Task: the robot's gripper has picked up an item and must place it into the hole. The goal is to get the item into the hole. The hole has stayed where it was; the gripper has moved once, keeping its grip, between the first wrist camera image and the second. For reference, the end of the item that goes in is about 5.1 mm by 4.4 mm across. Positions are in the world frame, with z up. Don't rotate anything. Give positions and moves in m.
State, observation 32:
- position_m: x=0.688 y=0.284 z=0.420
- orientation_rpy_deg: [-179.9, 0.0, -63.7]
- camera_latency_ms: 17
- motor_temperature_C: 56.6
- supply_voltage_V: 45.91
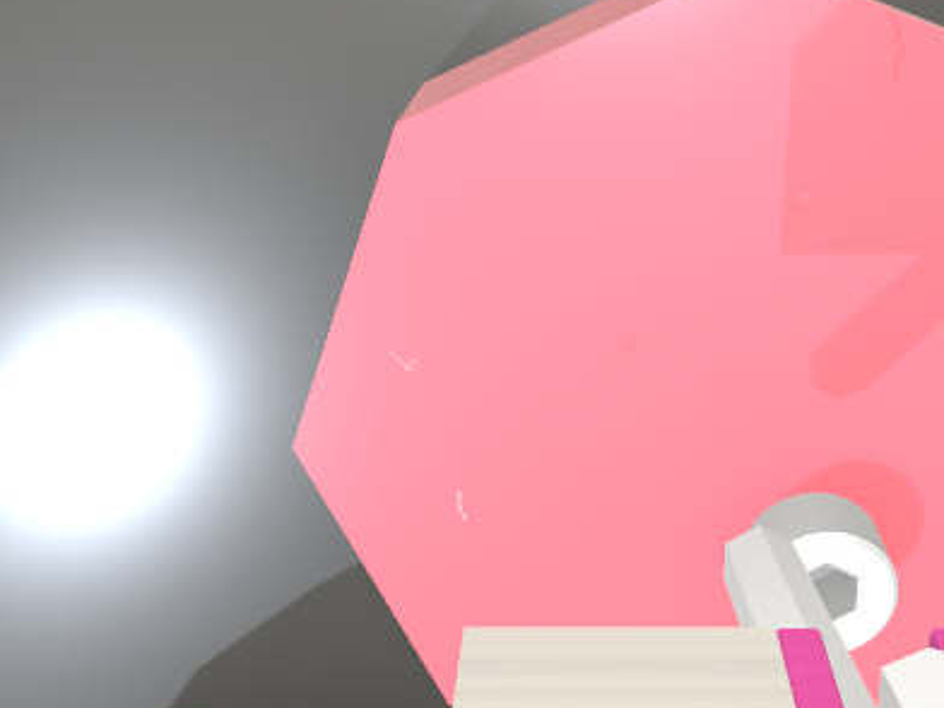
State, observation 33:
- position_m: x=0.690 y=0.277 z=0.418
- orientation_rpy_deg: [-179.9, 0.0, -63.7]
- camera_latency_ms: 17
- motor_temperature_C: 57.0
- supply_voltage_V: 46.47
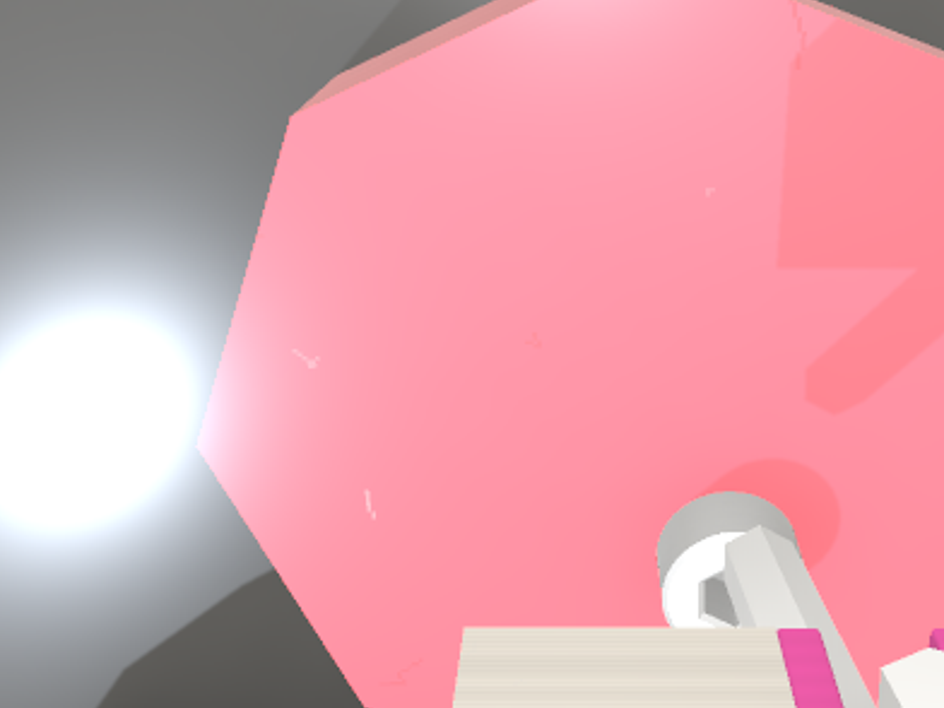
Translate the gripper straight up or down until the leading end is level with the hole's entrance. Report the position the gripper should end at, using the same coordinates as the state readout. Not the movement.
x=0.690 y=0.277 z=0.411
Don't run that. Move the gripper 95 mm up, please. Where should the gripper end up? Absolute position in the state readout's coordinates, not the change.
x=0.690 y=0.277 z=0.513
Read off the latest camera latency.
17 ms
